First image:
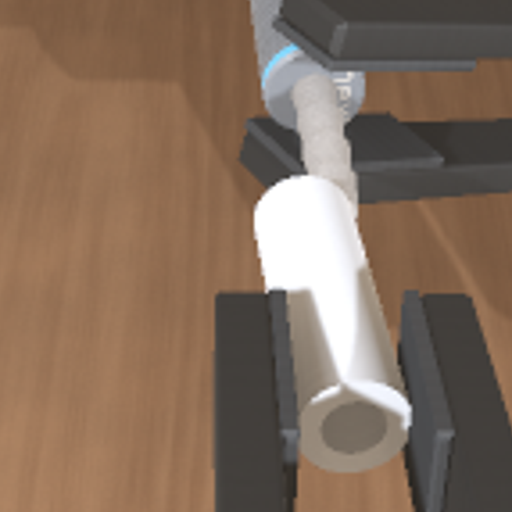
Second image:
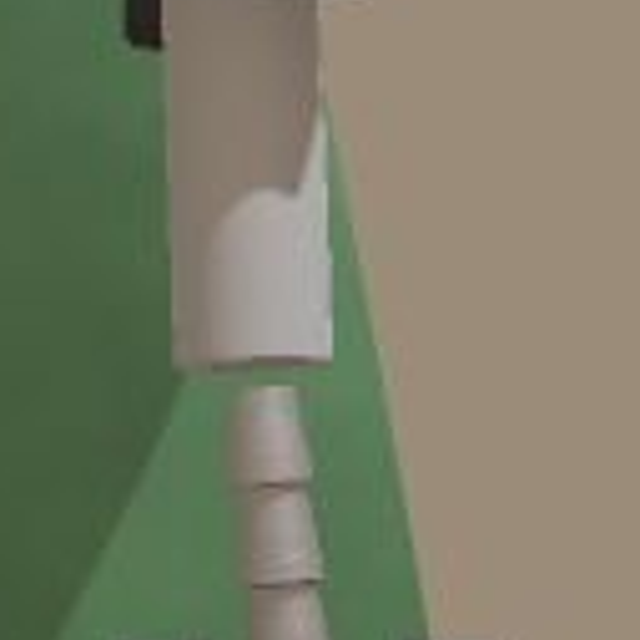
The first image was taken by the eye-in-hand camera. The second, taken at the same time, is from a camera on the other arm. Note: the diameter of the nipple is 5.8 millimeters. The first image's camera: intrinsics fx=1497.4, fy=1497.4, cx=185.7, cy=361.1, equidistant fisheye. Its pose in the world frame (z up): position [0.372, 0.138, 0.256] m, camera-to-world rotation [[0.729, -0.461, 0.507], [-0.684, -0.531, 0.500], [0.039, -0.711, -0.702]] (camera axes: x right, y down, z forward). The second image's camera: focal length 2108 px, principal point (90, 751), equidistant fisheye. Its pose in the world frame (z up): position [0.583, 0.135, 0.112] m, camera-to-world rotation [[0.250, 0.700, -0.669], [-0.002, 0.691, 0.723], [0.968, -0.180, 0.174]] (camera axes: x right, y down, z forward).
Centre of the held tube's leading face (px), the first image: (302, 216)
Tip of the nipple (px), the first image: (337, 214)
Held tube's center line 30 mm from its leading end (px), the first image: (343, 384)
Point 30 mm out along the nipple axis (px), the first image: (370, 396)
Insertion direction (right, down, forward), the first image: [-0.03, -0.66, 0.75]
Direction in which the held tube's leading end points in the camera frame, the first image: [-0.07, -0.61, 0.79]
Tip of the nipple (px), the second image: (259, 390)
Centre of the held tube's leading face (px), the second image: (253, 367)
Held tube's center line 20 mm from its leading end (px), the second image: (242, 79)
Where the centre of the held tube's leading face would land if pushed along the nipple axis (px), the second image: (256, 395)
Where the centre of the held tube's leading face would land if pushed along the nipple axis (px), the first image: (300, 206)
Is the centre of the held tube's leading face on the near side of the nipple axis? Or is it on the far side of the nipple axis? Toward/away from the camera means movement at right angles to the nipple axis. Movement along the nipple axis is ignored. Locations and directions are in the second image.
Far side
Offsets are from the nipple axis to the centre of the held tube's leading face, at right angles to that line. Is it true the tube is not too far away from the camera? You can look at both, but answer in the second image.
No
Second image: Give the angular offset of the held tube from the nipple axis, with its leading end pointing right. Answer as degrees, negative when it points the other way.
-4.7
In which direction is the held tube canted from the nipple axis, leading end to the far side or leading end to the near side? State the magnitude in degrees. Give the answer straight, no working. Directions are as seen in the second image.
Far side, 0.8°
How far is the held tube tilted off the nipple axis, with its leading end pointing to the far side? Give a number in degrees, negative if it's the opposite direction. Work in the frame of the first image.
3.8
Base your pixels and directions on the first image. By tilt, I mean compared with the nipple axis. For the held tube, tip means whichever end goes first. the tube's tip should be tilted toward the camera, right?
yes
